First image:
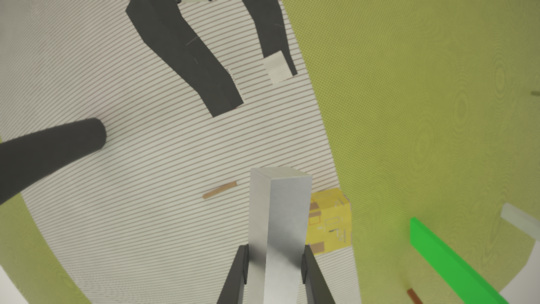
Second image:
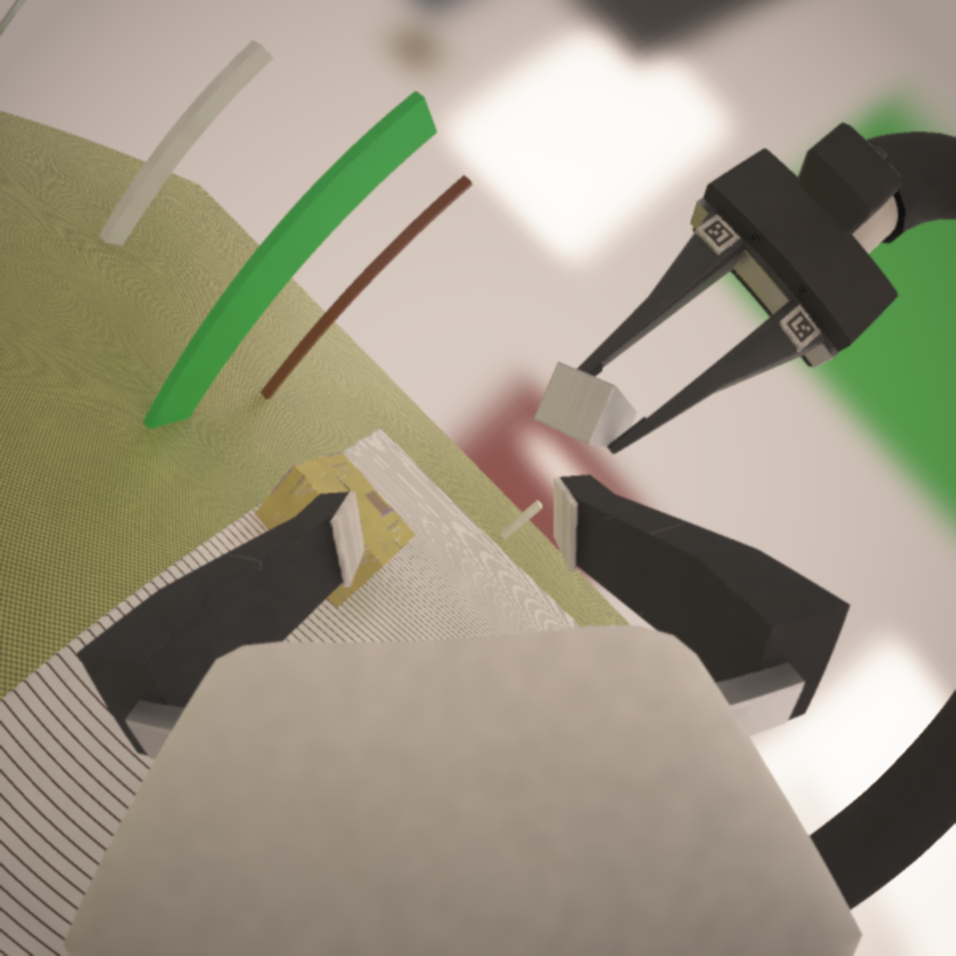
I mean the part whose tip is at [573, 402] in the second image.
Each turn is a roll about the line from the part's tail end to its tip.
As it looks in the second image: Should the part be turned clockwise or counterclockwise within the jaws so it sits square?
Clockwise
